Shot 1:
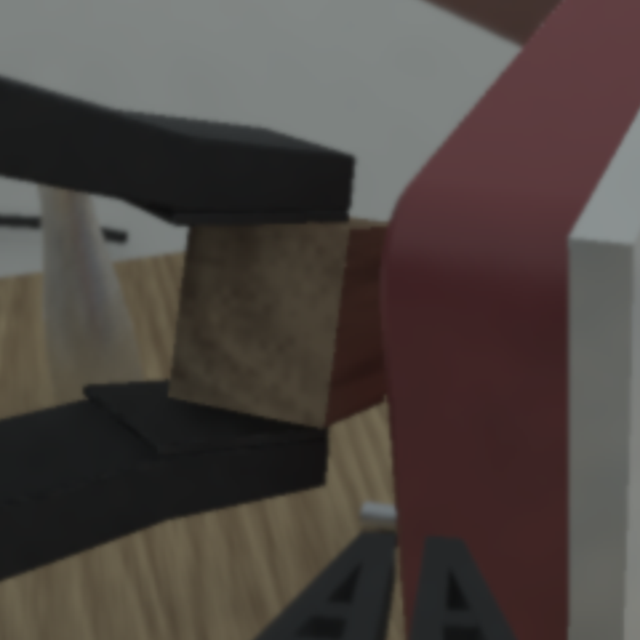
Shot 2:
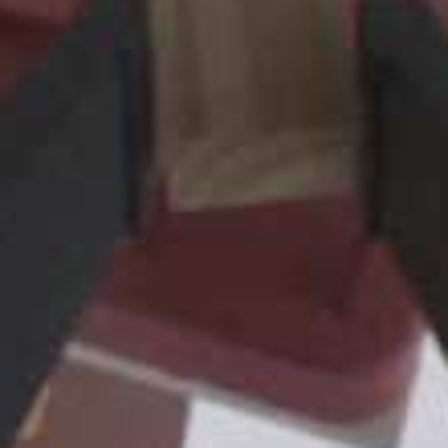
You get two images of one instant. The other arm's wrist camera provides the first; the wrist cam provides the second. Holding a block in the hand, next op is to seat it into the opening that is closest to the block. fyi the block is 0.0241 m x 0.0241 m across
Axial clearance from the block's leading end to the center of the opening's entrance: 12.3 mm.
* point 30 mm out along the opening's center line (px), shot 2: (253, 63)
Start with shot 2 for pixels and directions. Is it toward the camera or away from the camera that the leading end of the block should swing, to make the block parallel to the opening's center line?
toward
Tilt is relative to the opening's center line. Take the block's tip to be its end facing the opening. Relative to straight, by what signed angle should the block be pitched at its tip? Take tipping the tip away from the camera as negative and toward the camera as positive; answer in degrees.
+3°
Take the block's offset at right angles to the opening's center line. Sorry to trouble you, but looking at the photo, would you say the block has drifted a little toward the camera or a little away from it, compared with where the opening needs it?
away
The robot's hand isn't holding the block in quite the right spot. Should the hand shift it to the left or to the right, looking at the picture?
It should shift it to the right.
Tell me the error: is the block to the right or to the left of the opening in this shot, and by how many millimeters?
To the left, 1 millimeter
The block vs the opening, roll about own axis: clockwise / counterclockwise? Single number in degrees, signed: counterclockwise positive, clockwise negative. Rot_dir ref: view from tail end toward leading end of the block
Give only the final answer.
25
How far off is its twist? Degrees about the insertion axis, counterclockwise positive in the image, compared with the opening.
+25
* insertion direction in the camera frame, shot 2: [0.06, 0.63, 0.77]
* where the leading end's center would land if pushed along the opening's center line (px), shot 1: (461, 334)
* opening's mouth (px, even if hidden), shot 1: (455, 329)
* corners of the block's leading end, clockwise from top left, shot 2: (157, 53), (325, 35), (353, 191), (171, 211)
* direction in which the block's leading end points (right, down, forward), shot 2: [0.02, 0.59, 0.80]
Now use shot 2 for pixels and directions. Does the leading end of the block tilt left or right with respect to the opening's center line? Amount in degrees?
left, 2°
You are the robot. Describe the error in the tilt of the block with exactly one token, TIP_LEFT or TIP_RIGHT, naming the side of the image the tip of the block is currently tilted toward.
TIP_LEFT
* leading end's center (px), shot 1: (368, 321)
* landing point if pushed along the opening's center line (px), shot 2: (255, 163)
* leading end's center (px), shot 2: (251, 119)
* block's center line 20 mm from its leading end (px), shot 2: (250, 44)
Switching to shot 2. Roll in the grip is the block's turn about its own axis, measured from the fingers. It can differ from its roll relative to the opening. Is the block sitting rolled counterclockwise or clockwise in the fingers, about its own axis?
counterclockwise
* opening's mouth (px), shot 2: (262, 177)
